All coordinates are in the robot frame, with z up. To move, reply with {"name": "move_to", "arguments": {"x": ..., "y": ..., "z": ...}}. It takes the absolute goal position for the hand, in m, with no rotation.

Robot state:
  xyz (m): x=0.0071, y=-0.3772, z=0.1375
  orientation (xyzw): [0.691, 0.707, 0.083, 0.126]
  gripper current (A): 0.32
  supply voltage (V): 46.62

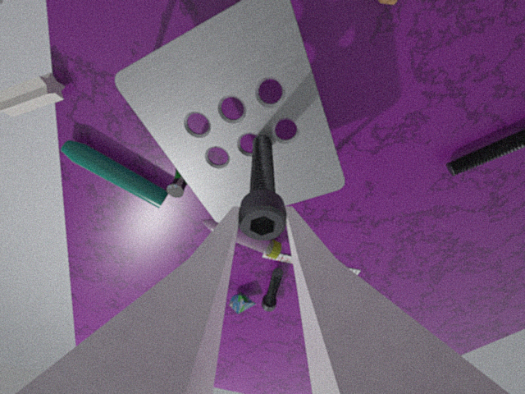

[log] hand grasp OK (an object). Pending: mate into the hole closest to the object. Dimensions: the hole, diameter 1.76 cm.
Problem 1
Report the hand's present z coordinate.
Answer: 0.1375 m
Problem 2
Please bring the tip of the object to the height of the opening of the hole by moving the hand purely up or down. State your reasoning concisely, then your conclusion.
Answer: Now at x=0.0071, y=-0.3772, z=0.1375
Move by x=0.0000, y=0.0000, z=-0.0006
x: 0.0071 + 0.0000 = 0.0071
y: -0.3772 + 0.0000 = -0.3772
z: 0.1375 - 0.0006 = 0.1369
So: {"name": "move_to", "arguments": {"x": 0.0071, "y": -0.3772, "z": 0.1369}}
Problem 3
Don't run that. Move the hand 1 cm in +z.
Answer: {"name": "move_to", "arguments": {"x": 0.0071, "y": -0.3772, "z": 0.1475}}
